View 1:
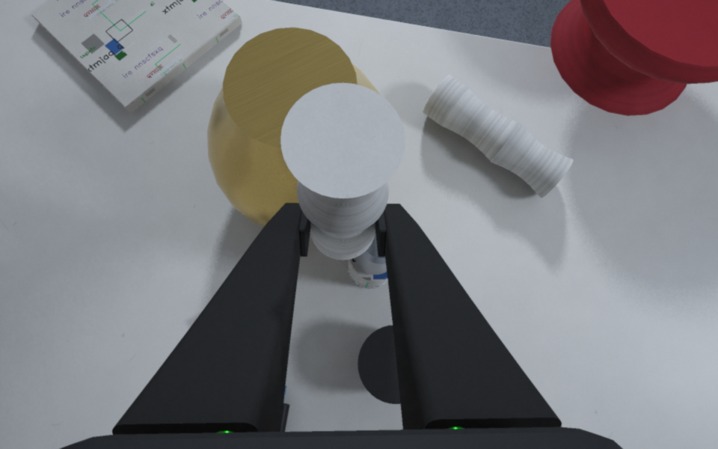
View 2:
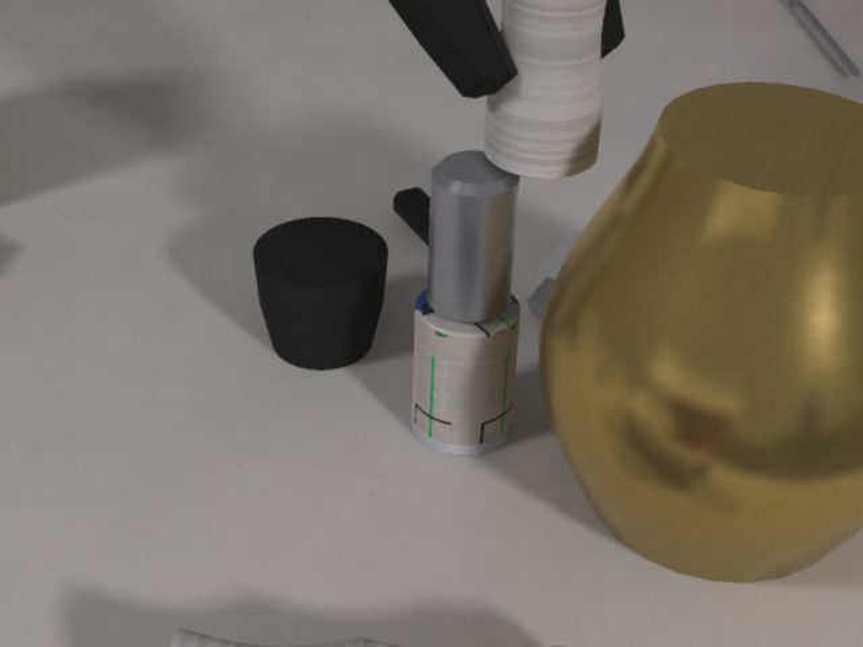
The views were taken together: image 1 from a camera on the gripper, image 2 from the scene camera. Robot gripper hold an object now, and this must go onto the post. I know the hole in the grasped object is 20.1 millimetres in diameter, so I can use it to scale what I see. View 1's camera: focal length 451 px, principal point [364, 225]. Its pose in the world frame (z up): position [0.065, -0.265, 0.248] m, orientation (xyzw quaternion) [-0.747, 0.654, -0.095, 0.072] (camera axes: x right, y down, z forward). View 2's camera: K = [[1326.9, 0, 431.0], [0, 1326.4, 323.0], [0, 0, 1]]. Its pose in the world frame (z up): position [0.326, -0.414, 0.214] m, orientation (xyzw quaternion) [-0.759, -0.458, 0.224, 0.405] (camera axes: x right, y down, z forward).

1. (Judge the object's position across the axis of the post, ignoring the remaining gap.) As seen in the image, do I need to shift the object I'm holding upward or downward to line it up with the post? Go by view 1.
downward

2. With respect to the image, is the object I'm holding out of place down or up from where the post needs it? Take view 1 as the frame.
up

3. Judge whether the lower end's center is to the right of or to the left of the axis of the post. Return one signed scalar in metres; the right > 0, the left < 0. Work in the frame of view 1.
-0.0153

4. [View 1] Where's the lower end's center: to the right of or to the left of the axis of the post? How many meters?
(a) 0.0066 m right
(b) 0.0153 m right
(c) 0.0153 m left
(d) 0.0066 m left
c

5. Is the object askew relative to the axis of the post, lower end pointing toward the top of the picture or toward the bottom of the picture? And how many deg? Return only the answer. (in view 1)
0°

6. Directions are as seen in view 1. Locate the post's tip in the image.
[381, 238]

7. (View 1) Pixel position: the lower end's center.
[342, 227]

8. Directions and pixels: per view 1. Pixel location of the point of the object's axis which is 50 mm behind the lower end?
[343, 187]

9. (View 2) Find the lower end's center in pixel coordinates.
[540, 152]

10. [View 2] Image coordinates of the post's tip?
[475, 166]

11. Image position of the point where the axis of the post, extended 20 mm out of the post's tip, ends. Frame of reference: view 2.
[480, 83]

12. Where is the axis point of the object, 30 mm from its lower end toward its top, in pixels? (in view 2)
[551, 26]

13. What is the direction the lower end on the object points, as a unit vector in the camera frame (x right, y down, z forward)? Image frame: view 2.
[-0.03, 0.82, 0.57]

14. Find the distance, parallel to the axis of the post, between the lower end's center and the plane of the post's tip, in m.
0.0011 m

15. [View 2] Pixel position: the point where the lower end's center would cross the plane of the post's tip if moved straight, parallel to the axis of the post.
[540, 156]

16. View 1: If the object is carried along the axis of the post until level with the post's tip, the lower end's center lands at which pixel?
[342, 228]
